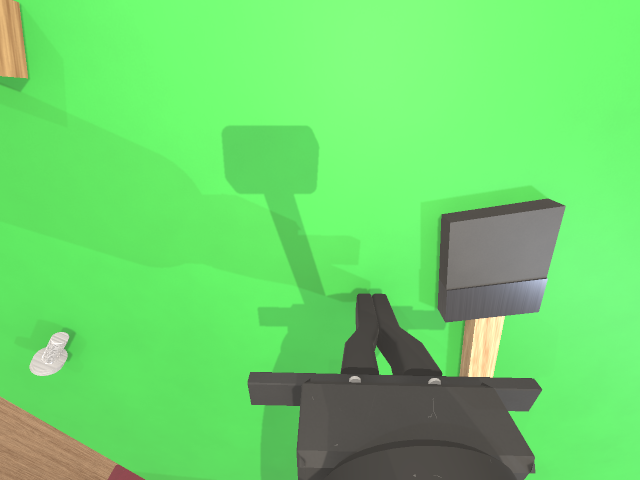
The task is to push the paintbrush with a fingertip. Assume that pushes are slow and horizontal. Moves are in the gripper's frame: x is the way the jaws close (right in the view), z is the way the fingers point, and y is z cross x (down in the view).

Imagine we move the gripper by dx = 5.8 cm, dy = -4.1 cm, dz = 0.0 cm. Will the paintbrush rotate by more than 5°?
Yes.
